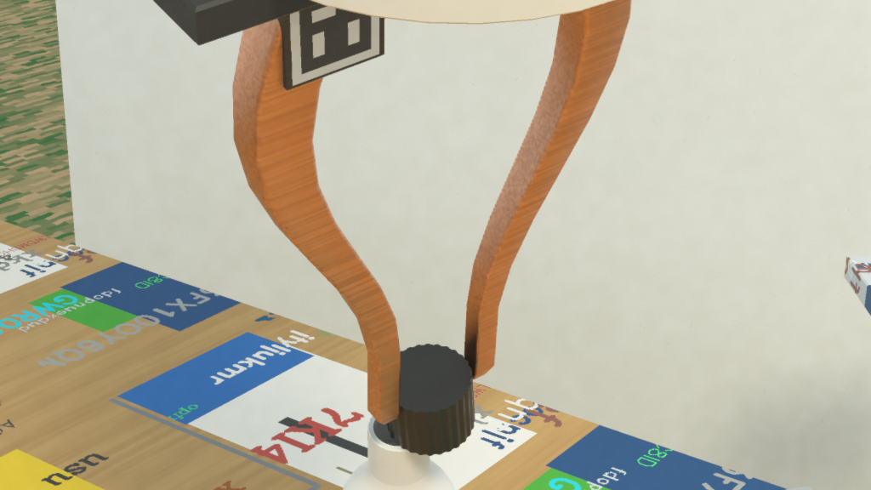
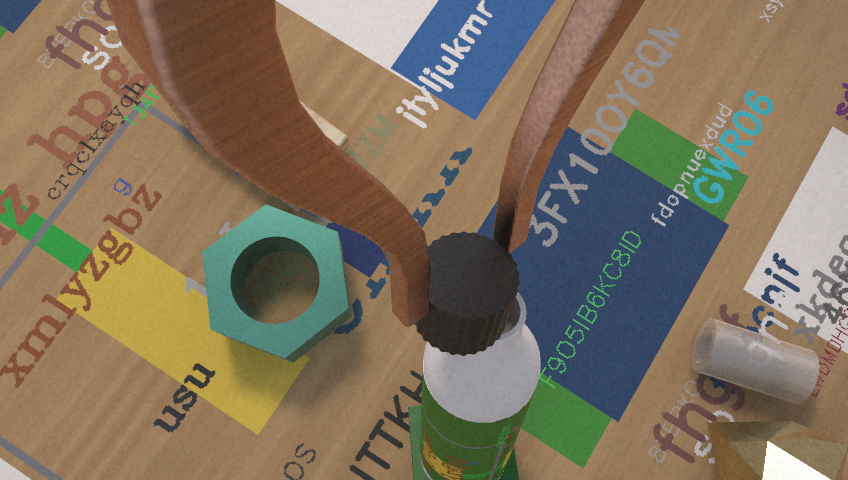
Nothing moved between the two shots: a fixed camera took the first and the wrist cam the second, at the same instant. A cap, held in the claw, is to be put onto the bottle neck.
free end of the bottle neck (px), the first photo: (399, 426)
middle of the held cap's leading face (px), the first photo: (431, 420)
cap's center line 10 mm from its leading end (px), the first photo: (428, 388)
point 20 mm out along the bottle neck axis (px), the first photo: (399, 356)
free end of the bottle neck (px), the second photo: (492, 309)
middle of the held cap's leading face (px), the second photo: (459, 312)
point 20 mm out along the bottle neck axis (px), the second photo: (503, 255)
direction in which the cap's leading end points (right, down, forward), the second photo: [-0.08, 0.57, 0.82]
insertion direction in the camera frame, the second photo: [-0.02, 0.52, 0.86]
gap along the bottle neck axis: 0.12 cm
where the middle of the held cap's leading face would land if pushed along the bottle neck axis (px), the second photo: (458, 315)
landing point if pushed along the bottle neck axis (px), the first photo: (430, 424)

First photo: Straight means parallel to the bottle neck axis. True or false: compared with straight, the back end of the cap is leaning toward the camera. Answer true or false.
true

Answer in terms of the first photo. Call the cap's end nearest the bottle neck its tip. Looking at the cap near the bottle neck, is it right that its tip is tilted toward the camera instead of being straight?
No

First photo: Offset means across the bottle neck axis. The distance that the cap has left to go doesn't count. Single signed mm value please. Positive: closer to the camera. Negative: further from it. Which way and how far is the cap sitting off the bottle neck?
-0.6

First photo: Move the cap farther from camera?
No

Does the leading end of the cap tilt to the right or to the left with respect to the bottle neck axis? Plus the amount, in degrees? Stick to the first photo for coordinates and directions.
right, 4.2 degrees

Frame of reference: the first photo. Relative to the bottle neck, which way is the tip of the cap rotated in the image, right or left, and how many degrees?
Right, 4.2 degrees

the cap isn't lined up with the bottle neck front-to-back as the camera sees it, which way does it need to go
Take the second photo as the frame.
back, away from the camera

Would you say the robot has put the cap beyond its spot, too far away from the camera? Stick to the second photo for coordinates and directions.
No

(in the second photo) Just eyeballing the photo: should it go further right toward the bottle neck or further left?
It should go further right.

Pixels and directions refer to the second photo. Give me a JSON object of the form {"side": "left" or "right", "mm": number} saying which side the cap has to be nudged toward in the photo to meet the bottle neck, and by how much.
{"side": "right", "mm": 6.0}
